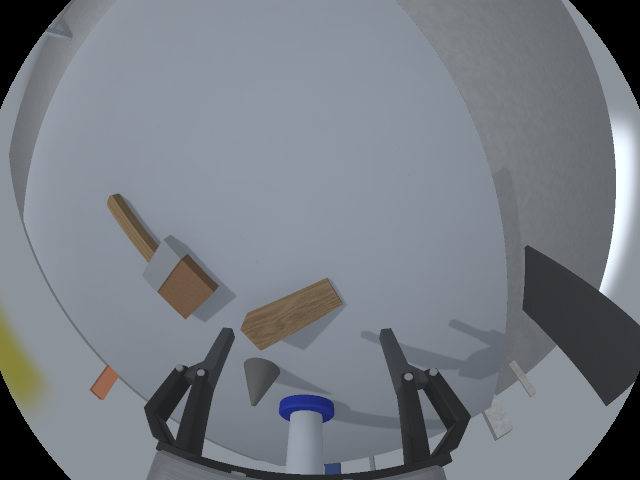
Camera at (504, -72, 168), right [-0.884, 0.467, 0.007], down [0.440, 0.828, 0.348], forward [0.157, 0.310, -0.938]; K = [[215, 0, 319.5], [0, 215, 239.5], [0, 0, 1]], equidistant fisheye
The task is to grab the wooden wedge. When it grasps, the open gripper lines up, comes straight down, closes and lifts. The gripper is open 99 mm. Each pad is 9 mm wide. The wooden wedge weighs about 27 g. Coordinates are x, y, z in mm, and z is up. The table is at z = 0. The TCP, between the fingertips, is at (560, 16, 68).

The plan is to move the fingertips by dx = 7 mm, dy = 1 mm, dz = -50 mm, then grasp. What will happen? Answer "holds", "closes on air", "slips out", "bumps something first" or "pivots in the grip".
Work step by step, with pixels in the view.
Open fingertips: (246, 297) and (359, 297)
Their height above the table: 19 mm
Way in: clear.
Between the pads: nothing. They close 8 mm short of it.
Answer: closes on air
